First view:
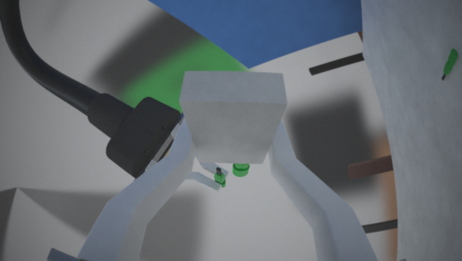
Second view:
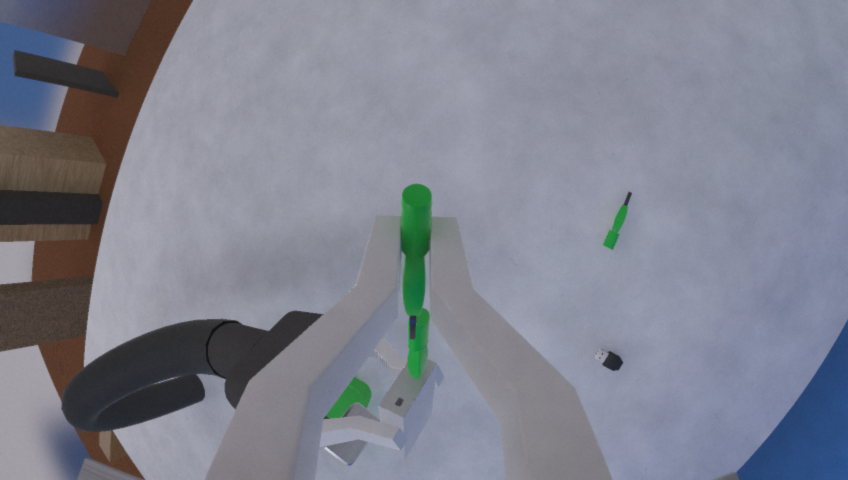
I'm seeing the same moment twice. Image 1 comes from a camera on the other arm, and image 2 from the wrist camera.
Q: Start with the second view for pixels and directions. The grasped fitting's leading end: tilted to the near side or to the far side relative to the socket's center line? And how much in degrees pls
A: far side, 1 deg

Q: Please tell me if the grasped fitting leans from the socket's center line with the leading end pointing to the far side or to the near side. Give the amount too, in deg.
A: far side, 1 deg

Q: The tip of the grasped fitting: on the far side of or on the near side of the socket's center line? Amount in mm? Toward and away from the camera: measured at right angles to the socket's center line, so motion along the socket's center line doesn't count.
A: near side, 2.9 mm

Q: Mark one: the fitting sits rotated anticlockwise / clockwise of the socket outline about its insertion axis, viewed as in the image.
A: anticlockwise

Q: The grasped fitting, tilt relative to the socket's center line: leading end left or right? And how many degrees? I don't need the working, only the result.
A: 0 deg

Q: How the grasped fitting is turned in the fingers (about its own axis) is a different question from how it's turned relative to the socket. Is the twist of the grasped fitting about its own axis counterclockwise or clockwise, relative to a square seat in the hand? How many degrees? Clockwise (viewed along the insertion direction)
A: Unclear from this view: probably between 27 deg clockwise and 6 deg counterclockwise. A closer look or another angle would help.

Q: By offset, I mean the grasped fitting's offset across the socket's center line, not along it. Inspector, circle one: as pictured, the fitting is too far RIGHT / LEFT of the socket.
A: Right

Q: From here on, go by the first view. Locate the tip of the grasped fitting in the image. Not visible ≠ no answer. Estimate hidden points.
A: [218, 168]

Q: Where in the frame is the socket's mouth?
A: [213, 150]

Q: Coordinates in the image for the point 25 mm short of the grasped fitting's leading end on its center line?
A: [219, 176]

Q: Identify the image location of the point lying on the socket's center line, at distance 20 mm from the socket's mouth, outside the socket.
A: [215, 161]

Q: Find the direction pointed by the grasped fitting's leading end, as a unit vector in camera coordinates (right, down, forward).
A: [0.00, -0.45, -0.89]

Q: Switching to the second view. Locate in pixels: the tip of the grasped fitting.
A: [412, 335]

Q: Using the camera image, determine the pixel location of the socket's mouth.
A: [399, 401]

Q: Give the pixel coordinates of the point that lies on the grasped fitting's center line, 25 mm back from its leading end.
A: [413, 289]

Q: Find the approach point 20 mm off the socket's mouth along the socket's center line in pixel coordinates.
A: [398, 381]

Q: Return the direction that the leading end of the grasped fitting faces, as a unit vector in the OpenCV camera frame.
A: [-0.03, 0.77, 0.63]

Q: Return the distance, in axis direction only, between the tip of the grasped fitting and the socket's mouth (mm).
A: 59.1 mm

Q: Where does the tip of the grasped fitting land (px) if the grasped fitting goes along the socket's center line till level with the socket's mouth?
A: [411, 406]

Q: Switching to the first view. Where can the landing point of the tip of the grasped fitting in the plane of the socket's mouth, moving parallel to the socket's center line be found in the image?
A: [214, 140]

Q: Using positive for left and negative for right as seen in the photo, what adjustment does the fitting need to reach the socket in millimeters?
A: +1.6 mm

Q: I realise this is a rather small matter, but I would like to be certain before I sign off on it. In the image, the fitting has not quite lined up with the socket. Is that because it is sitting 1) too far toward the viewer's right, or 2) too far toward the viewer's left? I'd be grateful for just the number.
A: 1

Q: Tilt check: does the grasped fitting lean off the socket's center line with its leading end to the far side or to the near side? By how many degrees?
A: near side, 1 deg
